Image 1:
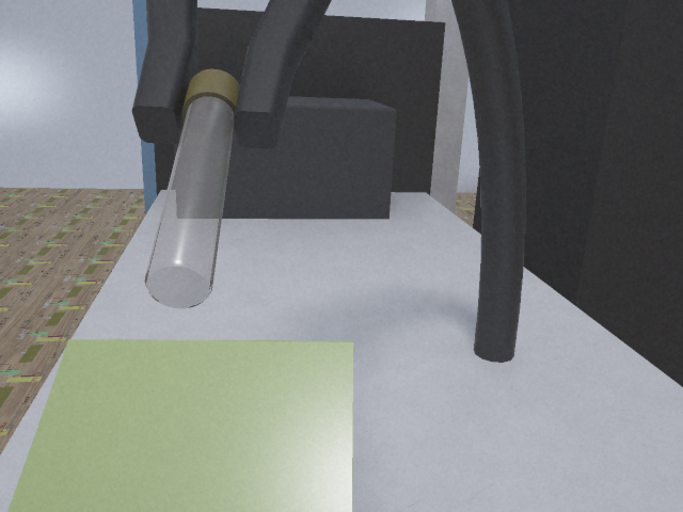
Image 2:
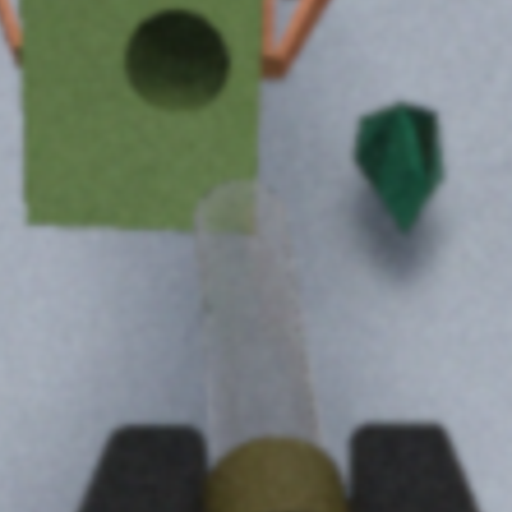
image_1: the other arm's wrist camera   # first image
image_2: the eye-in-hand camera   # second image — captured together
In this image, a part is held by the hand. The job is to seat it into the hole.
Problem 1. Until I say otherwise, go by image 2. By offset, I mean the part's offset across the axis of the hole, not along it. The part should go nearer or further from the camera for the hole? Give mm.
Nearer, 11 mm.
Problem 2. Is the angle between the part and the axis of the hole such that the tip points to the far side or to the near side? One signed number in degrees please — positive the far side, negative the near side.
-7.6
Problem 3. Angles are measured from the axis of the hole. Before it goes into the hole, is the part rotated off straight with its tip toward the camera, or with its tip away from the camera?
It's rotated with its tip toward the camera.
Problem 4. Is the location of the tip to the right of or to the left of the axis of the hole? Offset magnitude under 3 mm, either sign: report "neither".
Right
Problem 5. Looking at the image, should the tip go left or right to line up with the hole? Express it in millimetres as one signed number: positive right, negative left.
-11
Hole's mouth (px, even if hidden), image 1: (191, 388)
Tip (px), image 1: (178, 288)
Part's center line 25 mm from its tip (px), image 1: (195, 198)
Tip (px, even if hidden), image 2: (239, 217)
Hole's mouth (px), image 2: (177, 62)
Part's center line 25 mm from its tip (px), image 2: (252, 322)
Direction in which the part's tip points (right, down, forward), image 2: [-0.07, -0.56, 0.82]
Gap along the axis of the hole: 25 mm
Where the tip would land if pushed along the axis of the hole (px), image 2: (243, 157)
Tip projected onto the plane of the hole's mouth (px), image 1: (145, 428)
